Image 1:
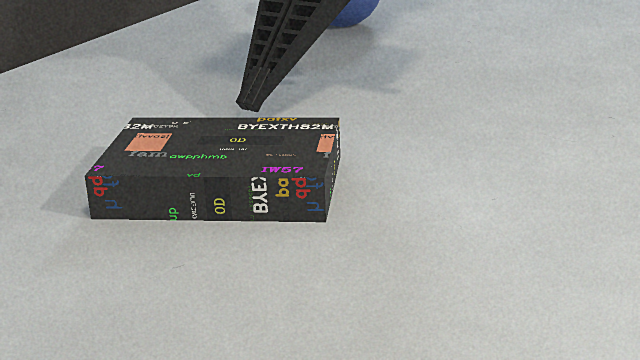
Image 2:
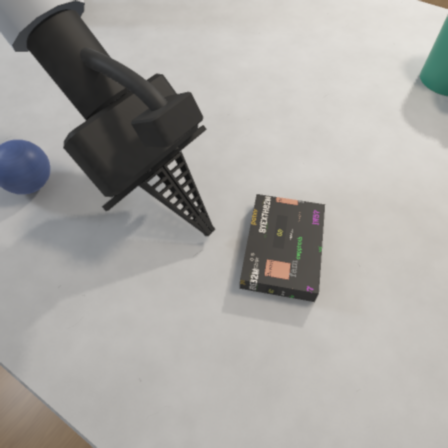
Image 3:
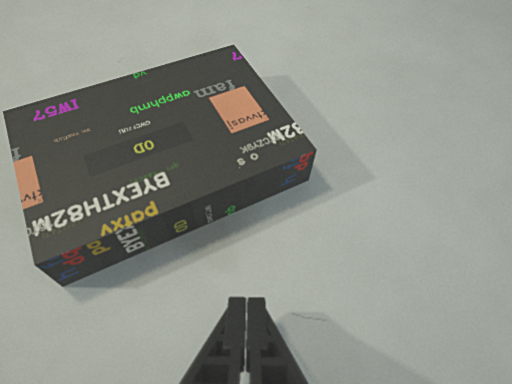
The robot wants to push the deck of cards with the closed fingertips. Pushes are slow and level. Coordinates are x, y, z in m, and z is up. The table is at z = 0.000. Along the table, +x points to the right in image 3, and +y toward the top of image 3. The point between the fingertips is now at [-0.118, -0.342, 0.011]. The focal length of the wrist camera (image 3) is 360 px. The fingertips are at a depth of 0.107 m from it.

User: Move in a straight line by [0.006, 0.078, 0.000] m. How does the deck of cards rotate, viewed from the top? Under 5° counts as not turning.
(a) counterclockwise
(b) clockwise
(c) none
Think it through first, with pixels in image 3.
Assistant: The push goes from [246, 307] to [264, 117].
In image 3, it goes mostly up.
The center of mass is at [161, 147].
The push's line passes right of the center of mass.
Pushing up, right of the center of mass, turns it counterclockwise.
Answer: a

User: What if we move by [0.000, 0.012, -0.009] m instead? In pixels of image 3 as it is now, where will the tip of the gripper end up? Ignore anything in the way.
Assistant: [247, 280]

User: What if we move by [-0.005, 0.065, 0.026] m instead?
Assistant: [234, 89]
